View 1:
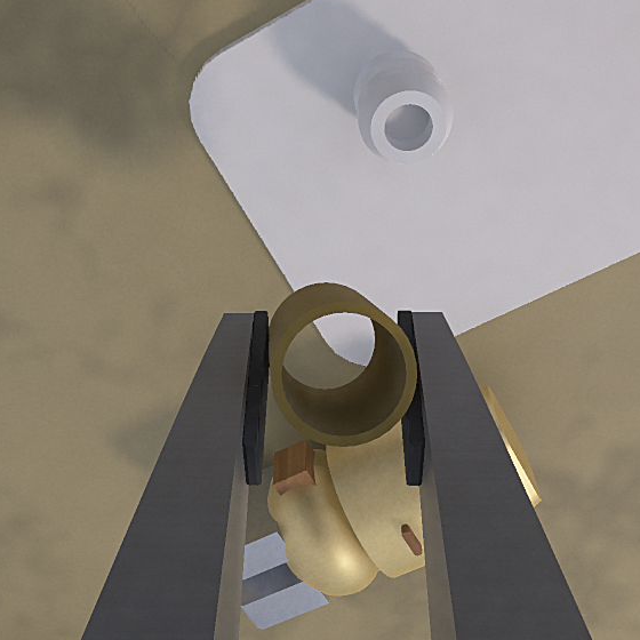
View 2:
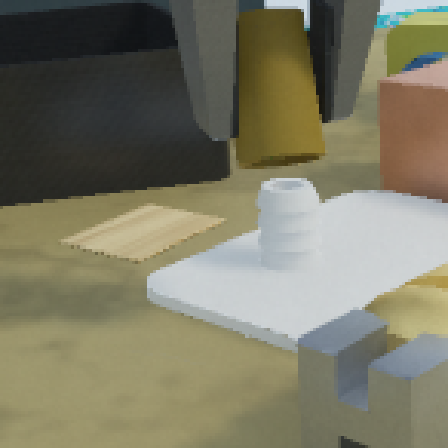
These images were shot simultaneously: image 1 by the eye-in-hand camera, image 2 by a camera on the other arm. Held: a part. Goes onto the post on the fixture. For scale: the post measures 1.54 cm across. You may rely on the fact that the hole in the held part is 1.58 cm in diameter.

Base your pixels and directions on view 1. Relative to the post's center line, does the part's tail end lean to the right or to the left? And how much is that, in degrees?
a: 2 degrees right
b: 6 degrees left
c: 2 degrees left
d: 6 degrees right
d
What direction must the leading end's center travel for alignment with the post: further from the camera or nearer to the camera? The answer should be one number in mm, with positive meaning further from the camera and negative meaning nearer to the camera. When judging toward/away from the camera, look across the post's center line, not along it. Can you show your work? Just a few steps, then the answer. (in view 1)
View 1: leading end at (325, 340), post at (408, 127)
View 2: leading end at (282, 161), post at (287, 185)
Let g be the gap along the axis, d the offset away from view 1's camera, and s the offset to the right in view 1
s ≈ -18.2 mm
In view 1 it looks 27.2 mm out along the axis: 0.33 g + 0.93 d + 0.17 s = 27.2
In view 2 it looks 4.9 mm out along the axis: 0.96 g - 0.25 d + 0.16 s = 4.9
Solving: g = 15.2 mm, d = 27.2 mm
Answer: -27.2
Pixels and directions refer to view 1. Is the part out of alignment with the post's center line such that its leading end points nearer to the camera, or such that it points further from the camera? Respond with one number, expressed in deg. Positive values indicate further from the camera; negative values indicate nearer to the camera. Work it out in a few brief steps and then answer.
Leading end at (325, 340)
30 mm back along its center line: (342, 372)
If it were straight, that would be at (331, 456)
The difference has a component of 71.0 px nearer to the camera
At about 6.38 px/mm, that's 71.0 / 6.38 = 11.1 mm
Its tail end leans asin(11.1 / 30) = 22° that way, so its leading end points further from the camera
Answer: 22
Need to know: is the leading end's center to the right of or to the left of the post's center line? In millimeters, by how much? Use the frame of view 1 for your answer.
18.2 mm left
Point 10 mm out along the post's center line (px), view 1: (415, 148)
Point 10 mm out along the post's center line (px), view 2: (285, 144)
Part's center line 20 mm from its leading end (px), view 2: (268, 70)
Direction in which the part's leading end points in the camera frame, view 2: [0.10, 0.97, -0.22]
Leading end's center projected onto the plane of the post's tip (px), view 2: (285, 229)
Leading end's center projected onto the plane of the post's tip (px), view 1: (323, 295)
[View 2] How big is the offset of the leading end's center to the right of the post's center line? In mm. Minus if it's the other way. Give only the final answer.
-0.8
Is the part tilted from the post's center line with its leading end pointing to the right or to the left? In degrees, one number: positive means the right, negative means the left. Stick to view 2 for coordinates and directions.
6
